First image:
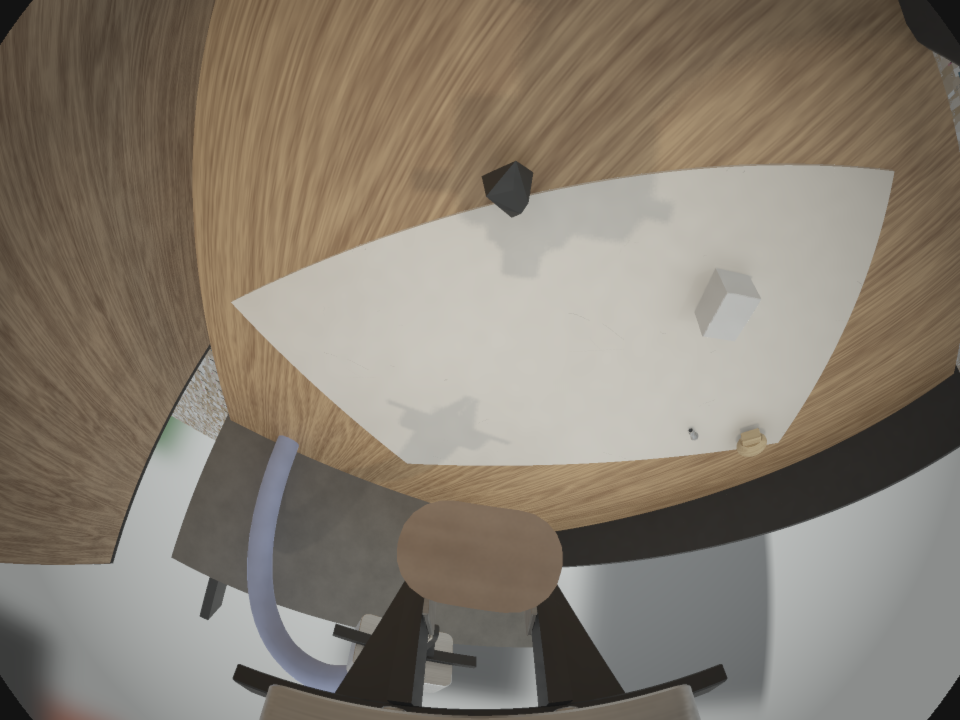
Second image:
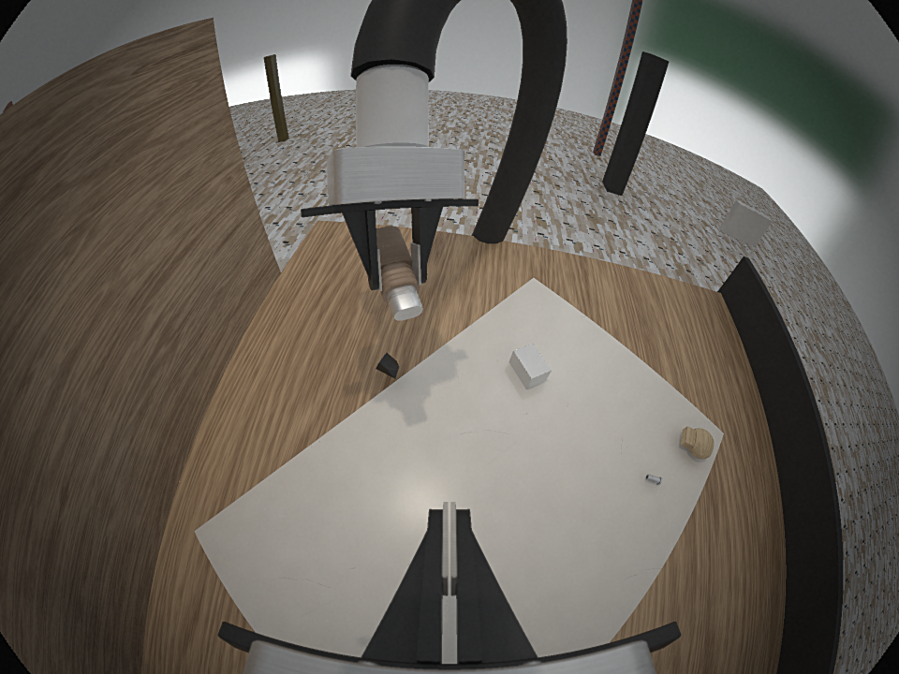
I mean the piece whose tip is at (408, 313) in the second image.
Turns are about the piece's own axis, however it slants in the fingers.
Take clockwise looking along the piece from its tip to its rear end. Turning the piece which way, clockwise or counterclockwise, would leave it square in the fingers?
Clockwise
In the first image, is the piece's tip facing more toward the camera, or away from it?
Away
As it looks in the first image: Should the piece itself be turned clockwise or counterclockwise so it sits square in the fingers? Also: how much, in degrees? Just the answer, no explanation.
Counterclockwise, 9.1°
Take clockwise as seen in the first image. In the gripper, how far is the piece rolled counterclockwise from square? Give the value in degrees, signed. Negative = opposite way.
-9.1
